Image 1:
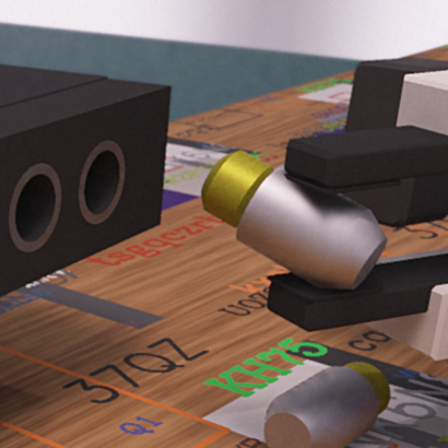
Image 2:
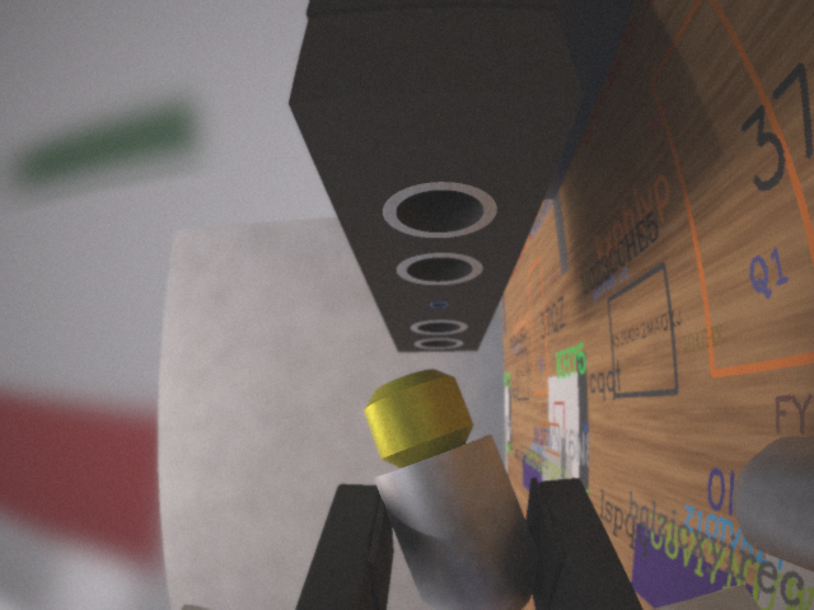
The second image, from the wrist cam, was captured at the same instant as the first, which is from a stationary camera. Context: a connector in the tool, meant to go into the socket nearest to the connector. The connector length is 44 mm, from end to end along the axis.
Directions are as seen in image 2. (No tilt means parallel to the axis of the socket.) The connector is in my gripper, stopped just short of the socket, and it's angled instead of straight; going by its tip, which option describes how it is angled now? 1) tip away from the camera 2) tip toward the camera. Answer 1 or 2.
1
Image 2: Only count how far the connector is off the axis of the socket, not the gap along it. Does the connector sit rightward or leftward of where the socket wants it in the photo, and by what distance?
Leftward, 7 mm
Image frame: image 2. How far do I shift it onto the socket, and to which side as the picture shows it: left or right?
7 mm to the right
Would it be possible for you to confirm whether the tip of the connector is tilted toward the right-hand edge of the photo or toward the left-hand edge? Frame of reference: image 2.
It is tilted toward the left-hand edge.
